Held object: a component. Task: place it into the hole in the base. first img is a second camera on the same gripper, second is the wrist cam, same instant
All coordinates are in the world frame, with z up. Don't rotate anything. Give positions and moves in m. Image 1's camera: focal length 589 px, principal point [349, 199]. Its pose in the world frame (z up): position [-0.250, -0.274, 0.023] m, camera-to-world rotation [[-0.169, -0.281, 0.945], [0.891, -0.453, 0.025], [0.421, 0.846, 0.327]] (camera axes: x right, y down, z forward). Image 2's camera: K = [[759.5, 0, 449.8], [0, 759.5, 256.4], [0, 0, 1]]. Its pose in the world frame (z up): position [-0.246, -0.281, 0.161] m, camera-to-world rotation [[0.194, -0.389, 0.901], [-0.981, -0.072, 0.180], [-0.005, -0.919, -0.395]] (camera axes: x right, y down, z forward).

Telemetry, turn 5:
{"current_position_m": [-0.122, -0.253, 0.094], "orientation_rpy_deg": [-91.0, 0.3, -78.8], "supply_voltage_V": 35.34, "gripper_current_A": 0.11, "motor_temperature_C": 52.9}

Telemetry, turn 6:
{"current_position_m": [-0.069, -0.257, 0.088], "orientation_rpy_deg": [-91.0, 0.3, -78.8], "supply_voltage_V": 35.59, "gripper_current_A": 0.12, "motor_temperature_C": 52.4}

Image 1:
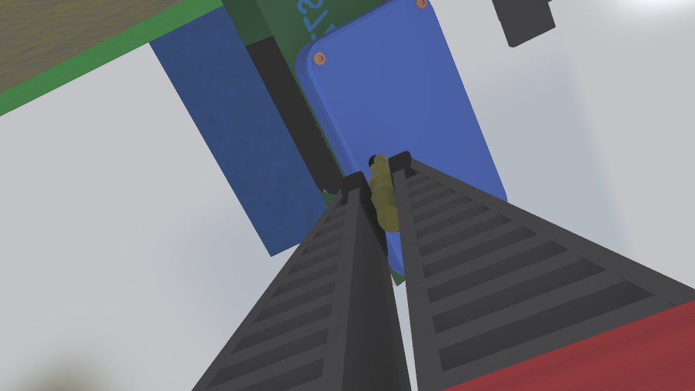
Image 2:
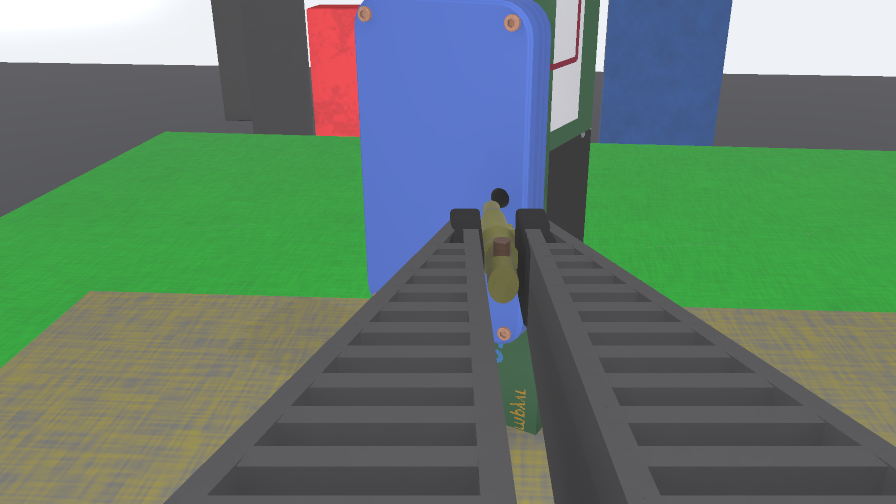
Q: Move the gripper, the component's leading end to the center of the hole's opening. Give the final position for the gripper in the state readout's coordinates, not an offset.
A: [-0.064, -0.259, 0.090]
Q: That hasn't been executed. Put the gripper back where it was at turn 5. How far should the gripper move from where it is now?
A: [-0.053, 0.004, 0.006]
